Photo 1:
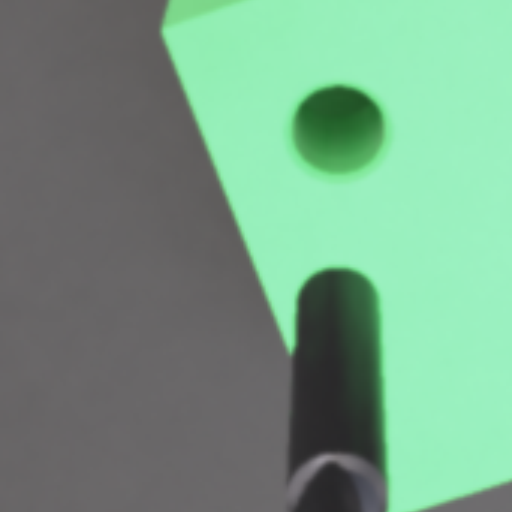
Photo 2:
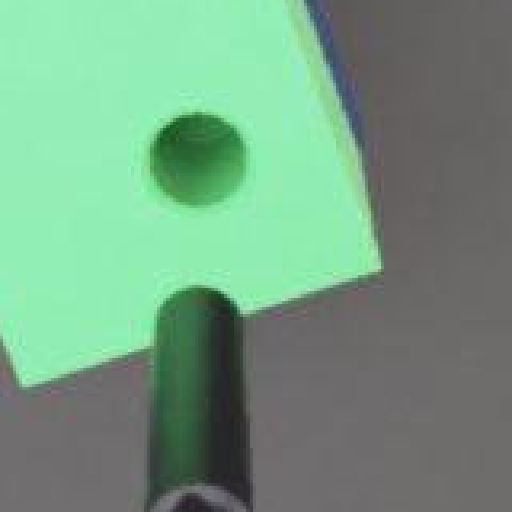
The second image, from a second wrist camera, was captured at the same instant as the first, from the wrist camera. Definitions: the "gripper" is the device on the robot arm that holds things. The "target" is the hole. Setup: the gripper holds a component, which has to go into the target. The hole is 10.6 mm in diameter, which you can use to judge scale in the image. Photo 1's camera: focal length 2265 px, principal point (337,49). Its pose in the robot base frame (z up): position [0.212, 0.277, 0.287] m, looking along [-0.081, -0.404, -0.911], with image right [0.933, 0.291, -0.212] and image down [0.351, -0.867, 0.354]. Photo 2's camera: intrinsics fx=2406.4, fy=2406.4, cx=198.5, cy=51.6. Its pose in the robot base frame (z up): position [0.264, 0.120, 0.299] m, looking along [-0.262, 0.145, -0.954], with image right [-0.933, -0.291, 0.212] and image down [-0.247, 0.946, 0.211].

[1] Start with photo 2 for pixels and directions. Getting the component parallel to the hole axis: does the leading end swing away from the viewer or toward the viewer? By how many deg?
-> 0°

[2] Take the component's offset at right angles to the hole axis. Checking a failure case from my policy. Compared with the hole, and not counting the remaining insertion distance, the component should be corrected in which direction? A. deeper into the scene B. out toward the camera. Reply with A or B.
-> A
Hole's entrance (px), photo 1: (338,132)
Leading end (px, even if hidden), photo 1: (338,302)
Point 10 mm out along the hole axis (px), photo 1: (338,162)
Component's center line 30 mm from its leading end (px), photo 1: (338,452)
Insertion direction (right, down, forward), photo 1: [0.00, -0.29, 0.96]
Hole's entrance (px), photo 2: (198,162)
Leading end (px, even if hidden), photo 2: (198,324)
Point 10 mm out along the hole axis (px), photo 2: (198,196)
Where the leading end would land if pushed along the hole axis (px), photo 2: (199,151)
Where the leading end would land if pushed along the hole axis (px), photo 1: (337,142)
